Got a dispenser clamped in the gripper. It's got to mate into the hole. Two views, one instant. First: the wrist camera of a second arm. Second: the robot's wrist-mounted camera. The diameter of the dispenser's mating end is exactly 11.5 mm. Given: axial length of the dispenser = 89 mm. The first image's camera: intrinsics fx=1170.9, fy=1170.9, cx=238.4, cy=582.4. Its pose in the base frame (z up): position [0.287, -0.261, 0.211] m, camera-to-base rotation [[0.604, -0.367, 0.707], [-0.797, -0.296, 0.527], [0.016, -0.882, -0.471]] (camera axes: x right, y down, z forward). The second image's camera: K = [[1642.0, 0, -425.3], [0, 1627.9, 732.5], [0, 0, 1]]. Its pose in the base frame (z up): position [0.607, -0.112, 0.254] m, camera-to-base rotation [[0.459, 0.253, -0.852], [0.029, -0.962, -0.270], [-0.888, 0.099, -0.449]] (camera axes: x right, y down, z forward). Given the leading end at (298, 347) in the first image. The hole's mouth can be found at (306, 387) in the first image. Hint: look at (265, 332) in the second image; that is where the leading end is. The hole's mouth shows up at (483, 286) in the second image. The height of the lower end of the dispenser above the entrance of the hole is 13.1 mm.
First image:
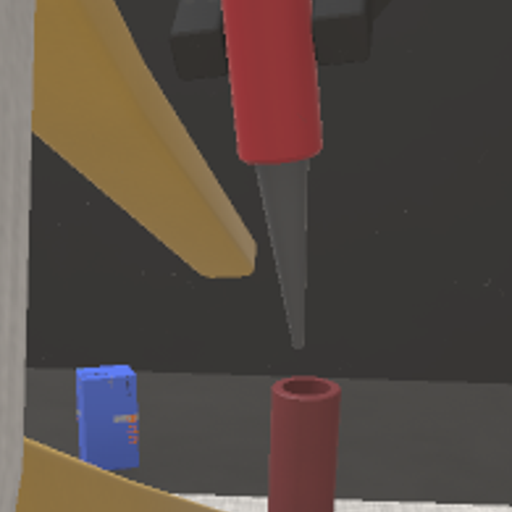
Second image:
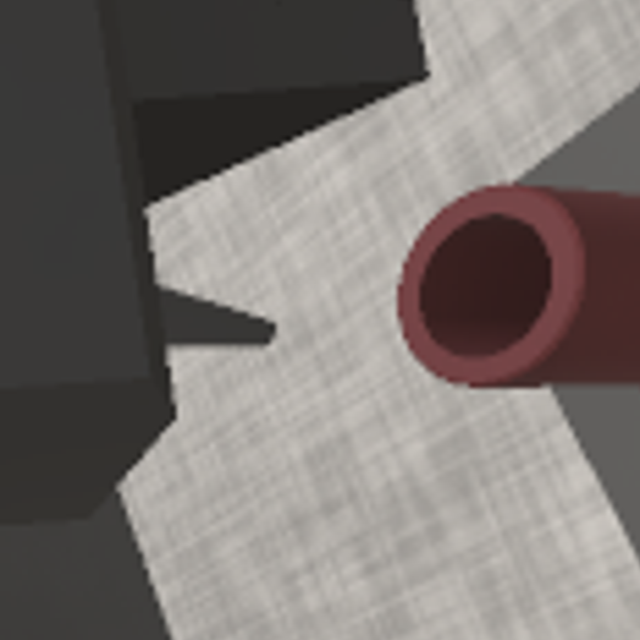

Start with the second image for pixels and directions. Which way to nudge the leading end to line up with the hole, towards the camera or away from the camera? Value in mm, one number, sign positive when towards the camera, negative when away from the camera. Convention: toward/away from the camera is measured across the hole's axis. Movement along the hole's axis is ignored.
10.7
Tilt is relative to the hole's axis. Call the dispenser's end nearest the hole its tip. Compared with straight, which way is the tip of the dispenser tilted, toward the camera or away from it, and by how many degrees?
Toward the camera, 5°
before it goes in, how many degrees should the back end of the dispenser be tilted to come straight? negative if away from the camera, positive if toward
+5°
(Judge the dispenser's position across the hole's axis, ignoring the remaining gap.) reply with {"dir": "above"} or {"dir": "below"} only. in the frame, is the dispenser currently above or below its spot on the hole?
{"dir": "below"}
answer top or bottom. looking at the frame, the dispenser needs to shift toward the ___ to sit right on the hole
top
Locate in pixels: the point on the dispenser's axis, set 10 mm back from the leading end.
(177, 319)
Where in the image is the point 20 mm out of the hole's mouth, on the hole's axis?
(322, 280)
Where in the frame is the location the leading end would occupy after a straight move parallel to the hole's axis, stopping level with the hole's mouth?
(366, 334)
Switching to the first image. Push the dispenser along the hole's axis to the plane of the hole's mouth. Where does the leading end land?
(296, 402)
